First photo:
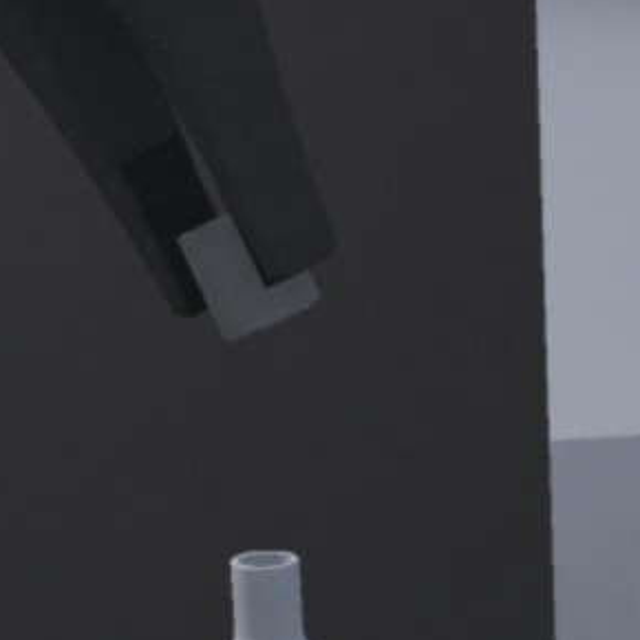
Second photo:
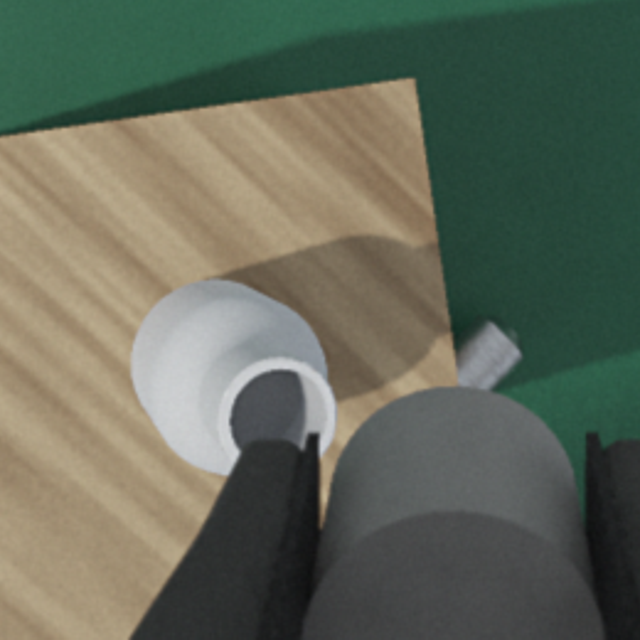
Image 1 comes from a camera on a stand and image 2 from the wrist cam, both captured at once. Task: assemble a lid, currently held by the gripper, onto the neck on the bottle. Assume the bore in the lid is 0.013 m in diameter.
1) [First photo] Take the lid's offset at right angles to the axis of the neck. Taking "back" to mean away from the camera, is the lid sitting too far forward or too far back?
too far forward

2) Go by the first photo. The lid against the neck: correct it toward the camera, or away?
away

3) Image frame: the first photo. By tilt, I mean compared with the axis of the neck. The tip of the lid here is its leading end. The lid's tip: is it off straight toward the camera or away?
Toward, by 3°.

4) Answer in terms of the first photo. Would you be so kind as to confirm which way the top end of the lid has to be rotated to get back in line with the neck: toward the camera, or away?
Toward
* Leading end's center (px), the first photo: (272, 319)
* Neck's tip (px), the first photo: (264, 559)
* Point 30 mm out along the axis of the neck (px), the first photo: (254, 384)
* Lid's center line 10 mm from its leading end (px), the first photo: (246, 263)
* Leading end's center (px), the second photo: (453, 502)
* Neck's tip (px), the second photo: (278, 418)
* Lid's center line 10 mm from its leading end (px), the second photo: (453, 577)
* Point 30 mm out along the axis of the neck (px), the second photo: (357, 488)
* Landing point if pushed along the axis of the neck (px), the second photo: (320, 404)
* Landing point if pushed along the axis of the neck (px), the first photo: (286, 561)

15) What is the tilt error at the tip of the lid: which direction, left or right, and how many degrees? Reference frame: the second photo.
Right, 17°

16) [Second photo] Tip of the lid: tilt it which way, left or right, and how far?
17° to the left

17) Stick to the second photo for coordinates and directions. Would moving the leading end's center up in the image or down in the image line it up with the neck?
Down

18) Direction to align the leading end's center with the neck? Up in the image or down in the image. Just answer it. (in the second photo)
Down
